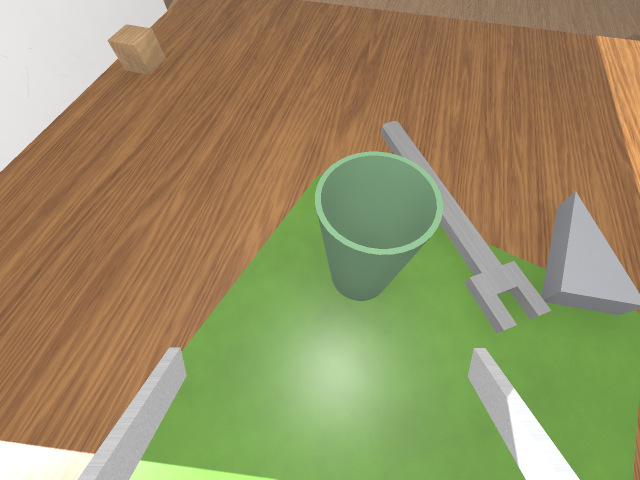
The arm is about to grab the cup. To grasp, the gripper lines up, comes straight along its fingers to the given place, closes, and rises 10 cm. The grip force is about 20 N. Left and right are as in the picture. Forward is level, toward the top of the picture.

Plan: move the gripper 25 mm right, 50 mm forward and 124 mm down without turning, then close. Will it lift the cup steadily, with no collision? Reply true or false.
false
